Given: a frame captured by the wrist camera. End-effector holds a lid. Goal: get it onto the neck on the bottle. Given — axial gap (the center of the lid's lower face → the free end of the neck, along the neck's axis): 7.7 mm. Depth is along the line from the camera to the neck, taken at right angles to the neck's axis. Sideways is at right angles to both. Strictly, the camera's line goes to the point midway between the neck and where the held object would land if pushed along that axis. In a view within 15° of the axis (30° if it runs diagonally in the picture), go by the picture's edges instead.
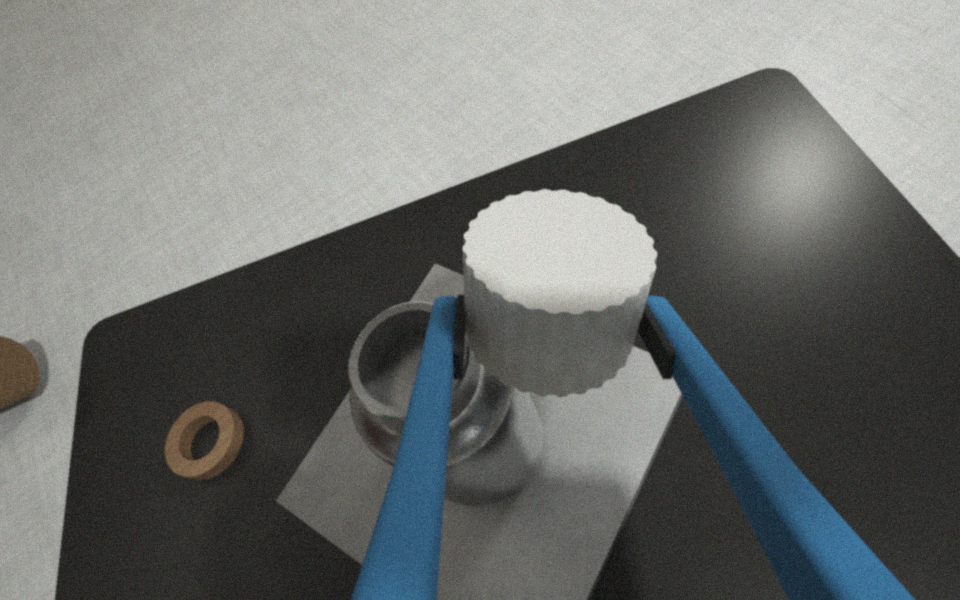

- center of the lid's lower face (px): [548, 328]
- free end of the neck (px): [407, 356]
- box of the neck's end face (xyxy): [349, 302, 466, 416]
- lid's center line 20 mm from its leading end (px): [556, 261]
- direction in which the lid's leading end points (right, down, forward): [0.00, 0.70, 0.71]
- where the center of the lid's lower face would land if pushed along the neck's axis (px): [552, 342]
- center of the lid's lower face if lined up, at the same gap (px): [396, 344]

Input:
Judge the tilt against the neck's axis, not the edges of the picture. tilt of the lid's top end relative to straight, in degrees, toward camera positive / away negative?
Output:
-9°

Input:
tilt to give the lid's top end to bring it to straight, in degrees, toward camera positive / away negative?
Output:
+9°

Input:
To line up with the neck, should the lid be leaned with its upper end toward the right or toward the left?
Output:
Its upper end should be leaned toward the left.

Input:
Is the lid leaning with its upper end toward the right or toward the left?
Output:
Its upper end is leaning toward the right.
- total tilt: 21 deg
